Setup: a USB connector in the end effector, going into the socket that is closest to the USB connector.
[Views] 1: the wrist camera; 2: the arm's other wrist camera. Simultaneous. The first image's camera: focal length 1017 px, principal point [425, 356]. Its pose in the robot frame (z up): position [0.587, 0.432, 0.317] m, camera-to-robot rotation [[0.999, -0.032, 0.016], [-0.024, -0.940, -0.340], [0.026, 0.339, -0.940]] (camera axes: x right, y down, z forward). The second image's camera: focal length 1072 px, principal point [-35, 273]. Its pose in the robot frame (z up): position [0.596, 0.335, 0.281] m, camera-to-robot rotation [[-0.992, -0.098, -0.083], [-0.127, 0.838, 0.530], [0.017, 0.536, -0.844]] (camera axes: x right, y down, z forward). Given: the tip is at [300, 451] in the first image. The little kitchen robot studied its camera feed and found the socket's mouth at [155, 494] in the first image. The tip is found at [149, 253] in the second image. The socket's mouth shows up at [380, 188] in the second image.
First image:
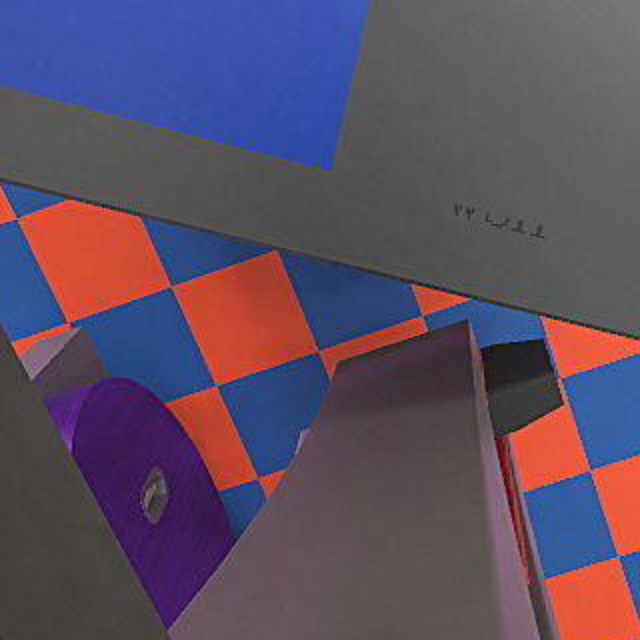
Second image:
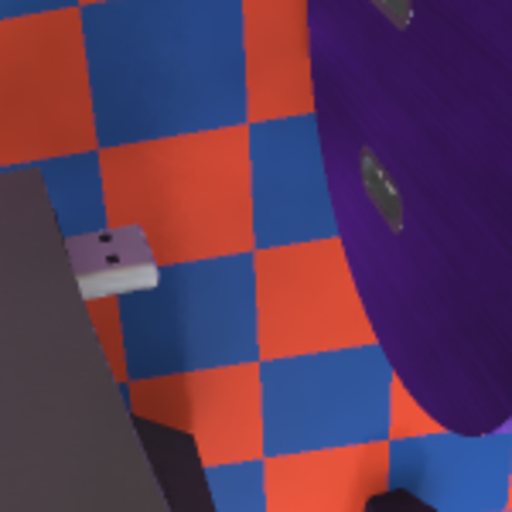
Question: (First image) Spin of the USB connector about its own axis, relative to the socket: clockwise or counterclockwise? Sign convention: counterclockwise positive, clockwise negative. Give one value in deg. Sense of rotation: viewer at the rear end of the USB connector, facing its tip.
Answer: 2

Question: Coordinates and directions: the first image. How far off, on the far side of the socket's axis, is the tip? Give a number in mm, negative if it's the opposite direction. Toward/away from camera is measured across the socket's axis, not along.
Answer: -3.3

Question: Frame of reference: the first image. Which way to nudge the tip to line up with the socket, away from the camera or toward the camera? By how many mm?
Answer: Away, 3.3 mm

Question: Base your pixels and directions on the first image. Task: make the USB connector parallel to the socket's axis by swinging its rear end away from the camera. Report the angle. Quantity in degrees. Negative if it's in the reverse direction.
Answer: 2

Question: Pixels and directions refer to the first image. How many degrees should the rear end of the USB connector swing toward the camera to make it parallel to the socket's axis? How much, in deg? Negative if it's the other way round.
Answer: -2
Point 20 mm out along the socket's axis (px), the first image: [301, 445]
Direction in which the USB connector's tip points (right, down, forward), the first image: [-0.94, 0.31, 0.12]
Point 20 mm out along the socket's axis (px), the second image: [148, 227]
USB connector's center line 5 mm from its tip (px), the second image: [91, 264]
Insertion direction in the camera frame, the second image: [0.98, -0.16, -0.08]
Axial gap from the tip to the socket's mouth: 20.5 mm
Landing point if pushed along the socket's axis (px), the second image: [394, 213]
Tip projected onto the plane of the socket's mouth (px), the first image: [147, 502]

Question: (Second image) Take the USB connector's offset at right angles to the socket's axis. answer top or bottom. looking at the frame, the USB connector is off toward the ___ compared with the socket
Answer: bottom

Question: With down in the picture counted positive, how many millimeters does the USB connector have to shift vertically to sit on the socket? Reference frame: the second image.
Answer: -2.3 mm
